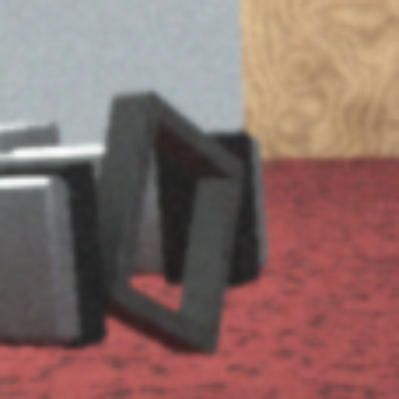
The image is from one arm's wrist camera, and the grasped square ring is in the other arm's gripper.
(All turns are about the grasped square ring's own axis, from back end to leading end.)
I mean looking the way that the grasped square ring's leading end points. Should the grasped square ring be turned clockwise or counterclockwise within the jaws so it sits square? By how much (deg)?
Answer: Clockwise, 26°

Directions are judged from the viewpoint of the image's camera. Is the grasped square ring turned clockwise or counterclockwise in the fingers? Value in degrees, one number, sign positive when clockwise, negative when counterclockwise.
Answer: 26

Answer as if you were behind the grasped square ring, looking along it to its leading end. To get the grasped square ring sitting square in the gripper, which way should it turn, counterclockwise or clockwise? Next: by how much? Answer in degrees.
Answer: Clockwise, 26°

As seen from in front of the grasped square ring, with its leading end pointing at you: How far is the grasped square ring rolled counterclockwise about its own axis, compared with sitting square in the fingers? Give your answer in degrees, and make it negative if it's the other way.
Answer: -26
